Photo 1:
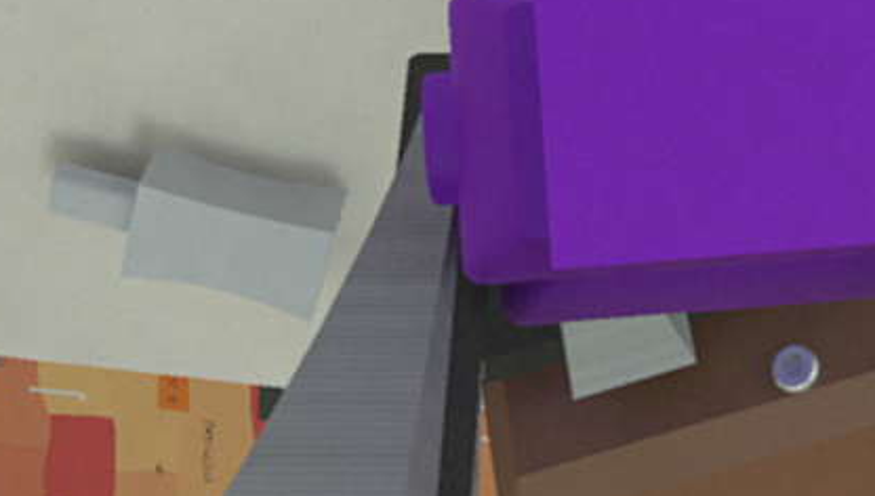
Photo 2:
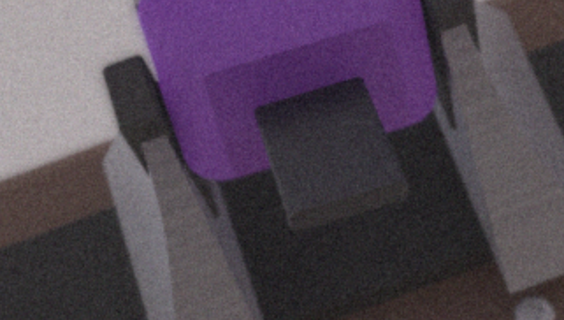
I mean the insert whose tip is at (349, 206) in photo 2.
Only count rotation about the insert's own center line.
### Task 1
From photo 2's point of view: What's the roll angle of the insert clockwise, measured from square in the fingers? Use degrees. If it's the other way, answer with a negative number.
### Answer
5

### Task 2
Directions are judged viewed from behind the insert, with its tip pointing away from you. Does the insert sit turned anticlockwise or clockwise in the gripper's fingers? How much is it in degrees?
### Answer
anticlockwise, 5°
